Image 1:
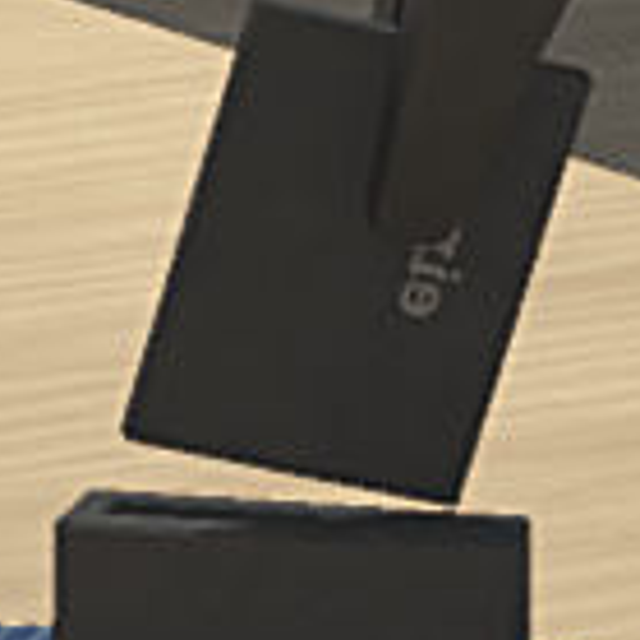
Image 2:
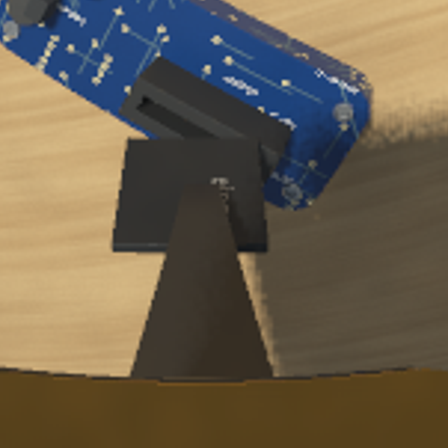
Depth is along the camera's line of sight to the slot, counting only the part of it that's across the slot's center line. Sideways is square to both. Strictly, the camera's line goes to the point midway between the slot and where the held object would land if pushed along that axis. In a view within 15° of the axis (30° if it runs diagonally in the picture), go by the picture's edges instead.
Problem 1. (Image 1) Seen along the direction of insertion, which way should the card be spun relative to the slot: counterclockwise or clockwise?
It should be spun clockwise.
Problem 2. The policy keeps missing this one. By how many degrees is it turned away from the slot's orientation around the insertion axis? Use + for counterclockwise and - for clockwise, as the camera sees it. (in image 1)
26°
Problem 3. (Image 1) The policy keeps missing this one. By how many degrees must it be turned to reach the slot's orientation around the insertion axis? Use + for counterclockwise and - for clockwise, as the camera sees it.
-26°
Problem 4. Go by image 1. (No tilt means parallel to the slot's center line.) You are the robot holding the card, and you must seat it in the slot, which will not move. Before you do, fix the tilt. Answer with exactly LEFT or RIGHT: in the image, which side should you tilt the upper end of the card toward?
LEFT
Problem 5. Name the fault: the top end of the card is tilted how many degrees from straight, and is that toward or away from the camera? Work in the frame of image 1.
5 degrees toward the camera
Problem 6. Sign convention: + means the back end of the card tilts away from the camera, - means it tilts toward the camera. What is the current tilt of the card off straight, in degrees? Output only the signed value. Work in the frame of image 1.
-5
